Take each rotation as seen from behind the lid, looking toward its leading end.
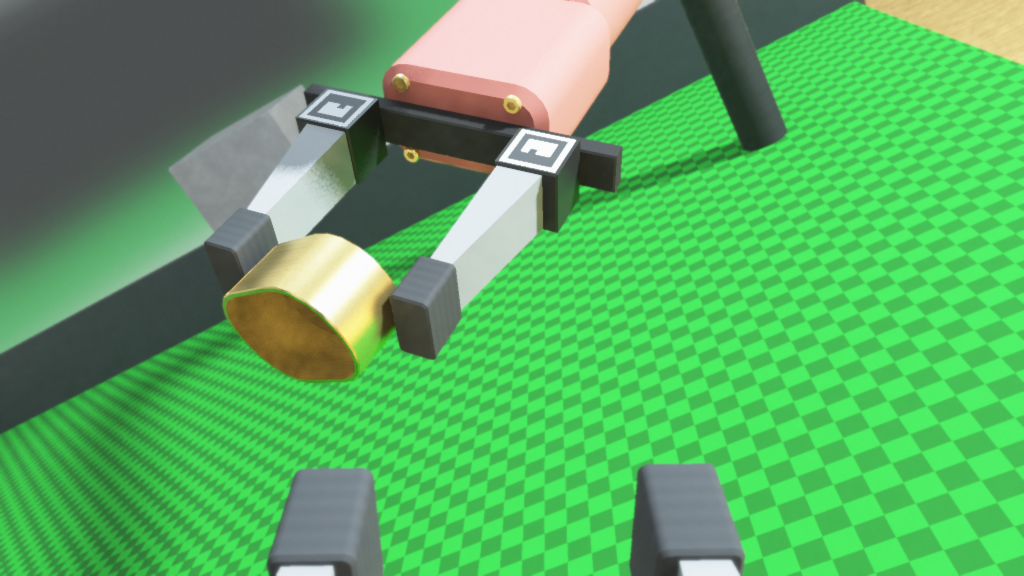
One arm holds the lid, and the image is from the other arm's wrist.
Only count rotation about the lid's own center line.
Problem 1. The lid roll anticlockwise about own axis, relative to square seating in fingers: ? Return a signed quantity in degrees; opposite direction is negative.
-32.1
